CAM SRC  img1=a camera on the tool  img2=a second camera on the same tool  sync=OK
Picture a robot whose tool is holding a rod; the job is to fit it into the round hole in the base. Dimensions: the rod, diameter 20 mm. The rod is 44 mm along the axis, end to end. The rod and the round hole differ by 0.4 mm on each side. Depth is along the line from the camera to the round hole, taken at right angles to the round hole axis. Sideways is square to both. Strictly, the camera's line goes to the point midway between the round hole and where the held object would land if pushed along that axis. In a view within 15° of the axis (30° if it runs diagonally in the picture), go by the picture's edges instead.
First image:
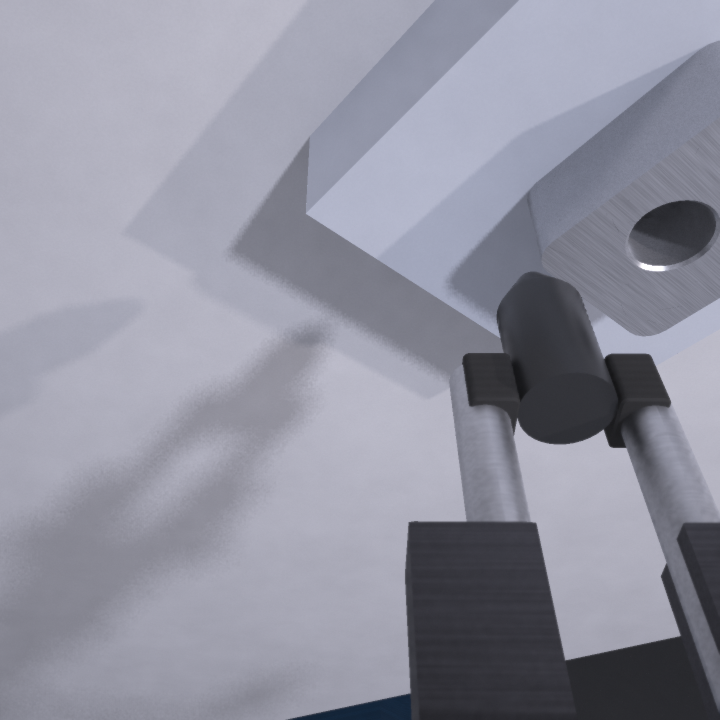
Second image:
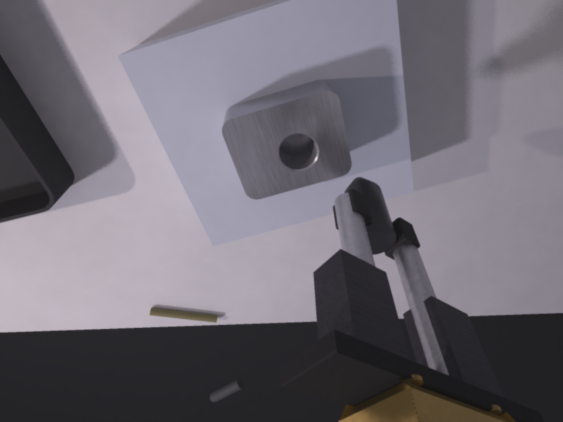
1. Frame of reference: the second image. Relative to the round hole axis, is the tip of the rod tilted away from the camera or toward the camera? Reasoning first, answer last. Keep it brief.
Tip at (358, 182)
30 mm back along its center line: (368, 218)
If it were straight, that would be at (374, 212)
The difference has a component of 4.7 px away from the camera
At about 1.66 px/mm, that's 4.7 / 1.66 = 2.8 mm
Its back end leans asin(2.8 / 30) = 5° that way, so its tip points toward the camera
Answer: toward

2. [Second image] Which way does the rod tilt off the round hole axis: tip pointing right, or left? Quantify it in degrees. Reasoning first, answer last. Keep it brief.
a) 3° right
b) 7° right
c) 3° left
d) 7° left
Tip at (358, 182)
30 mm back along its center line: (368, 218)
If it were straight, that would be at (374, 212)
The difference has a component of 8.0 px left
At about 2.12 px/mm, that's 8.0 / 2.12 = 3.8 mm
Its back end leans asin(3.8 / 30) = 7° that way, so its tip points right
Answer: b

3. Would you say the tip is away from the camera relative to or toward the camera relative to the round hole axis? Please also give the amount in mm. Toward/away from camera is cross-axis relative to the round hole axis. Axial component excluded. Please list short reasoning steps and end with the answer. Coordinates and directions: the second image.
The second image: tip at (358, 182), round hole at (298, 152)
The first image: tip at (531, 283), round hole at (672, 237)
Let g be the gap along the axis, d the offset away from the second image's camera, and s the offset to the right in the second image
s ≈ 24.3 mm
In the second image it looks 24.1 mm out along the axis: 0.41 g + 0.9 d - 0.14 s = 24.1
In the first image it looks -2.5 mm out along the axis: 0.71 g - 0.64 d + 0.31 s = -2.5
Solving: g = 9.5 mm, d = 26.2 mm
Answer: away, 26.2 mm

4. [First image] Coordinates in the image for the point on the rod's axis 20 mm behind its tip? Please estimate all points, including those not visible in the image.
(545, 334)

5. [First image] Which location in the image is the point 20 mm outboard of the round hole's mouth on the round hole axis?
(696, 294)

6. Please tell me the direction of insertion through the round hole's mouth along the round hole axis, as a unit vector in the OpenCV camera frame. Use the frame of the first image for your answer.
[-0.01, -0.76, 0.65]

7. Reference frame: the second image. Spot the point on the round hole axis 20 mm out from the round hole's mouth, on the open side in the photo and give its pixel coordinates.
(302, 169)

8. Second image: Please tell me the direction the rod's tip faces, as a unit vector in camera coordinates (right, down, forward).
[0.00, -0.65, 0.76]

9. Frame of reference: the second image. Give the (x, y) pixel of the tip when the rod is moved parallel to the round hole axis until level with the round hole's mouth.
(354, 174)

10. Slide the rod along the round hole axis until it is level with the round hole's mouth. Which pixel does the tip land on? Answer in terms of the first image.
(525, 257)
